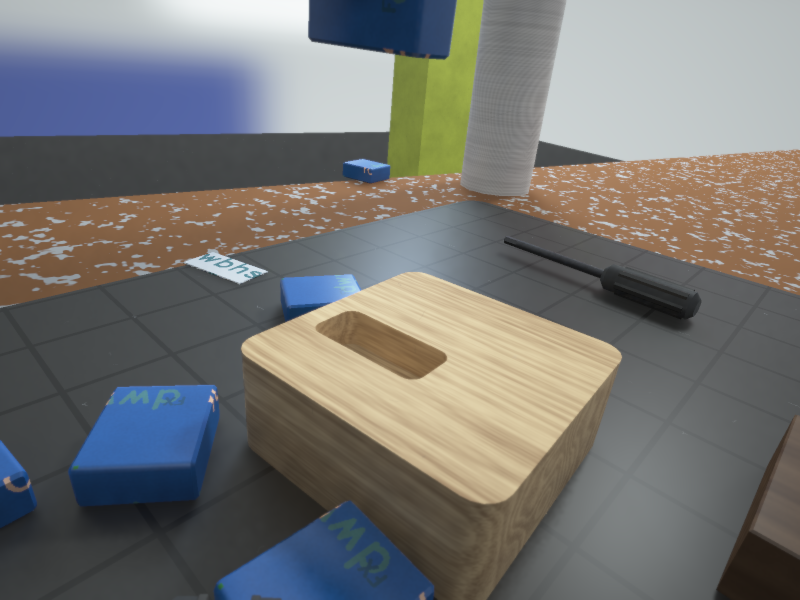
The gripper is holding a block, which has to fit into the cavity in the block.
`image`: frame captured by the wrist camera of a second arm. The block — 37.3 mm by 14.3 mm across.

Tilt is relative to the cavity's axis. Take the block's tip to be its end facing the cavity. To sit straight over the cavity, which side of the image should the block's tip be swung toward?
Right

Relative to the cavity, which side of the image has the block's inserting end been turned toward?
Left

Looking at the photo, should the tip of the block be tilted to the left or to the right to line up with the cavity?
To the right.

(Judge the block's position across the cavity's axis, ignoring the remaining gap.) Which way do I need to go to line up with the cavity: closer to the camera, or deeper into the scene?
Closer to the camera.

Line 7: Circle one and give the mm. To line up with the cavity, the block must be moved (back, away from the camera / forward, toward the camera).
Forward, toward the camera, 6.0 mm

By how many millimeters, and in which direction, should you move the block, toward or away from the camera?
6.0 mm toward the camera

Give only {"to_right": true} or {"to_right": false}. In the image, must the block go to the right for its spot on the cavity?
{"to_right": true}

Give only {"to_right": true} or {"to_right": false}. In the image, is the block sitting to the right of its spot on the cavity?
{"to_right": false}

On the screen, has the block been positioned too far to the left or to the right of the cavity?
It has been positioned too far to the left.

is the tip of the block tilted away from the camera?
yes

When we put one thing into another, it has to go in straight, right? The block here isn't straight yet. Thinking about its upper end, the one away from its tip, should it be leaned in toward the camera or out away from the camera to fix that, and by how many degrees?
Out away from the camera, 2 degrees.
